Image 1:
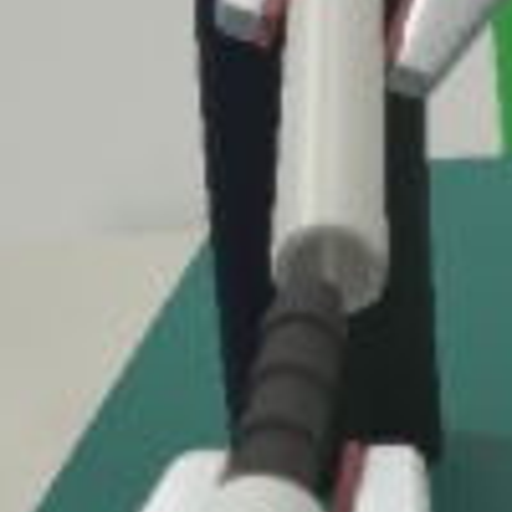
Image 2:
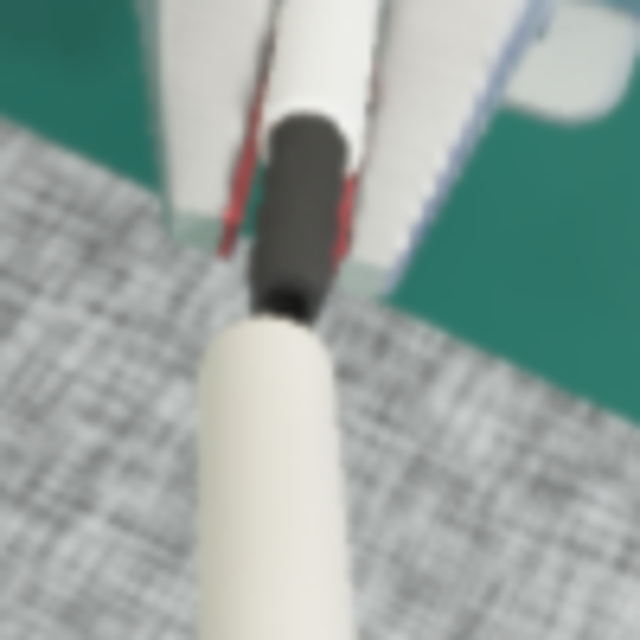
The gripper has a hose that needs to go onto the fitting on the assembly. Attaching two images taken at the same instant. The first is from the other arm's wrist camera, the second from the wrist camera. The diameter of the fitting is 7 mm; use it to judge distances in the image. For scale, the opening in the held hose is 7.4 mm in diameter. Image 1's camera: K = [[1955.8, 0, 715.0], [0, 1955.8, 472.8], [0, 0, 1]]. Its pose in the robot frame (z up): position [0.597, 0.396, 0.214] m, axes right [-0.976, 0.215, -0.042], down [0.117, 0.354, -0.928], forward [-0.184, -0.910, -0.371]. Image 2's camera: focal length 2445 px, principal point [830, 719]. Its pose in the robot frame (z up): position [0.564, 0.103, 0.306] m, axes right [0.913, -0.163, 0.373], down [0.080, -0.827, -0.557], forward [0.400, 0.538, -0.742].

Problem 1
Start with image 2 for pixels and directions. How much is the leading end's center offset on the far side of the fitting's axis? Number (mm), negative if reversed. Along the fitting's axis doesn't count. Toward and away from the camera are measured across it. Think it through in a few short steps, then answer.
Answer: Image 2: leading end at [266, 374], fitting at [285, 305]
Image 1: leading end at [328, 272], fitting at [310, 302]
Let g be the gap along the axis, d the offset away from image 2's camera, and s the offset to the right in image 2
s ≈ -0.6 mm
In image 2 it looks 5.3 mm out along the axis: 0.48 g + 0.88 d = 5.3
In image 1 it looks 2.9 mm out along the axis: 0.56 g - 0.81 d - 0.18 s = 2.9
Solving: g = 7.7 mm, d = 1.8 mm
=> 1.8
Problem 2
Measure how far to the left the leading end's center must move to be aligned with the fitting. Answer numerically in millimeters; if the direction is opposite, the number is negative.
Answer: -0.6
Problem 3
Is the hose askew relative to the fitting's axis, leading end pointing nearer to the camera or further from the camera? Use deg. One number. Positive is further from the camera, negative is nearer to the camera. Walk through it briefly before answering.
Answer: Leading end at [266, 374]
30 mm back along its center line: [275, 598]
If it were straight, that would be at [230, 604]
The difference has a component of 11.4 px nearer to the camera
At about 12.53 px/mm, that's 11.4 / 12.53 = 0.9 mm
Its back end leans asin(0.9 / 30) = 2° that way, so its leading end points further from the camera
=> 2
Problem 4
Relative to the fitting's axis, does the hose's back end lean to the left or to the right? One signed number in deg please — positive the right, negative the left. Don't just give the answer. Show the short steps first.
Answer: Leading end at [266, 374]
30 mm back along its center line: [275, 598]
If it were straight, that would be at [230, 604]
The difference has a component of 43.1 px to the right
At about 15.79 px/mm, that's 43.1 / 15.79 = 2.7 mm
Its back end leans asin(2.7 / 30) = 5° that way, so its leading end points to the left
=> 5
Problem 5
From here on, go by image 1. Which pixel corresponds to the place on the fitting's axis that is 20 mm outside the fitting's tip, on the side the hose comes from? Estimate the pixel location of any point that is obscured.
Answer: [336, 181]
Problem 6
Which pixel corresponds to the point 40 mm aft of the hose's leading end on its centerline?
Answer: [334, 51]
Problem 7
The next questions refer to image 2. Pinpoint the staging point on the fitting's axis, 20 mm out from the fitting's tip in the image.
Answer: [264, 440]
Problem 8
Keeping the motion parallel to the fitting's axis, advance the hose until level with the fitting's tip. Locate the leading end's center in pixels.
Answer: [274, 325]
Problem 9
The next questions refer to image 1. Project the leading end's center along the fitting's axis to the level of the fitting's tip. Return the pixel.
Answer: [318, 321]
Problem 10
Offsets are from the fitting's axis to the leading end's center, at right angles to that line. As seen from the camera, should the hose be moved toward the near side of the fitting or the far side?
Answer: near
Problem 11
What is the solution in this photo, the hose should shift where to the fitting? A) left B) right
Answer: A
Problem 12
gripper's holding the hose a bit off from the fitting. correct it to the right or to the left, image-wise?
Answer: to the left
